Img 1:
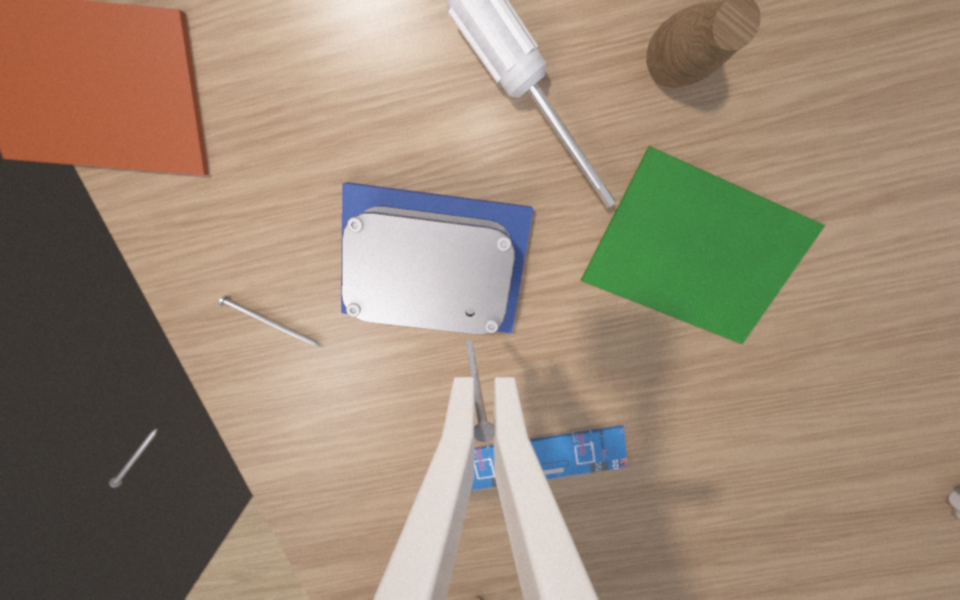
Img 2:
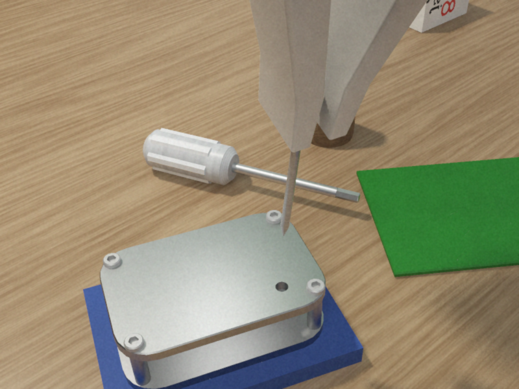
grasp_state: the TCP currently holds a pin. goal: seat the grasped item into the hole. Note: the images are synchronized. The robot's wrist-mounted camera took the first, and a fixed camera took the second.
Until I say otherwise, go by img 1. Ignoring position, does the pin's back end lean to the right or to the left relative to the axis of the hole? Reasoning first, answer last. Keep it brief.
Leading end at [468, 338]
50 mm back along its center line: [483, 423]
If it were straight, that would be at [462, 420]
The difference has a component of 20.4 px to the right
At about 3.73 px/mm, that's 20.4 / 3.73 = 5.5 mm
Its back end leans asin(5.5 / 50) = 6° that way, so its leading end points to the left
So: right
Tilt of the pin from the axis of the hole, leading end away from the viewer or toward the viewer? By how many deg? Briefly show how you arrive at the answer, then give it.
Leading end at [468, 338]
50 mm back along its center line: [483, 423]
If it were straight, that would be at [462, 420]
The difference has a component of 2.6 px away from the viewer
At about 3.1 px/mm, that's 2.6 / 3.1 = 0.8 mm
Its back end leans asin(0.8 / 50) = 1° that way, so its leading end points toward the viewer
So: toward, 1 deg
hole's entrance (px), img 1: [470, 312]
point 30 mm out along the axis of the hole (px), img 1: [467, 343]
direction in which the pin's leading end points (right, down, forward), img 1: [-0.10, -0.37, 0.92]
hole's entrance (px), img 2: [281, 286]
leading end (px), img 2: [283, 235]
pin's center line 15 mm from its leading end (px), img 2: [288, 197]
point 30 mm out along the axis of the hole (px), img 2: [281, 219]
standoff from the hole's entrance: 24.2 mm
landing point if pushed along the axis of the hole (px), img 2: [283, 288]
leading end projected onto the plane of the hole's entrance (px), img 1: [470, 314]
